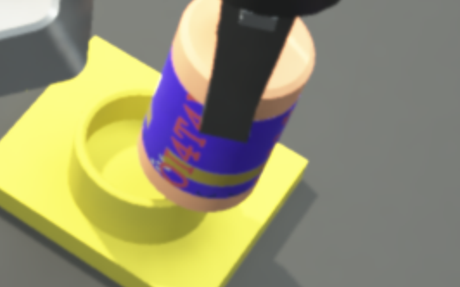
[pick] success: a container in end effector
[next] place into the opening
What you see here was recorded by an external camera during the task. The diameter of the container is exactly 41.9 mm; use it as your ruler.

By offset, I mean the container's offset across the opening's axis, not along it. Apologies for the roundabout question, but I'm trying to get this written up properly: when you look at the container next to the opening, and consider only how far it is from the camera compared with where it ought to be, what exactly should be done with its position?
Move it farther from the camera
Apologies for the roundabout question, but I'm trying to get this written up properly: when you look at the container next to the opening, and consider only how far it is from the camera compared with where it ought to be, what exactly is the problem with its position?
It's too close to the camera
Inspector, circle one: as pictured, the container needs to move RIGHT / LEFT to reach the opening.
Left
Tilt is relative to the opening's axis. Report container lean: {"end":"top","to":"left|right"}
{"end":"top","to":"right"}
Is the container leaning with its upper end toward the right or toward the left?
Its upper end is leaning toward the right.
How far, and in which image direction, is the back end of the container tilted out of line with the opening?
4° to the right
